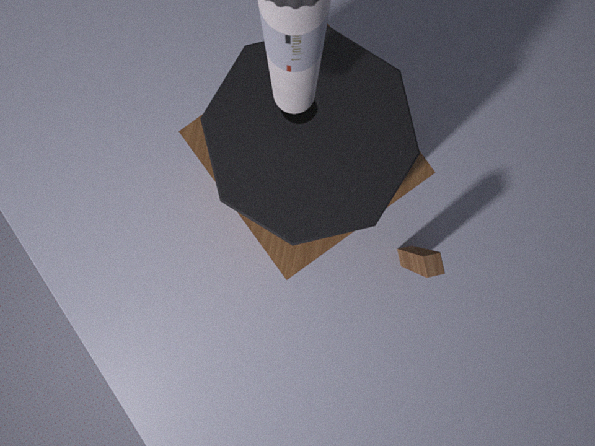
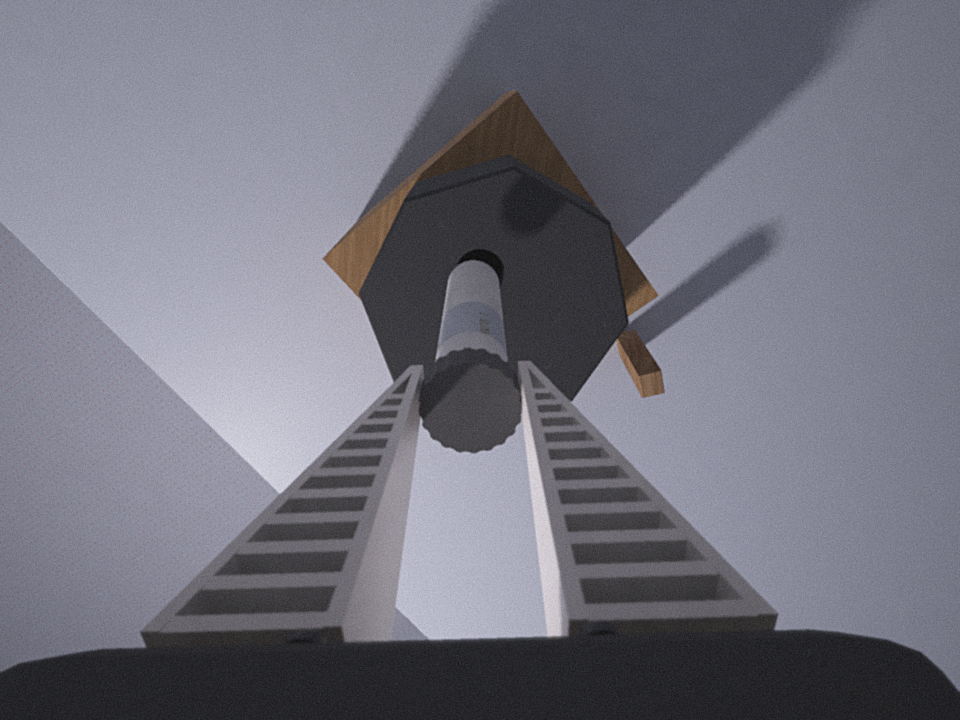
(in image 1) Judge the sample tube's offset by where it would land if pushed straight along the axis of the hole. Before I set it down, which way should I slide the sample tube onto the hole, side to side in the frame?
Right

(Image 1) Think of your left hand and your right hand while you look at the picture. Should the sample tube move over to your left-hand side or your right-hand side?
It should move over to the right-hand side.

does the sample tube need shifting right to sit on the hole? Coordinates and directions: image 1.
yes
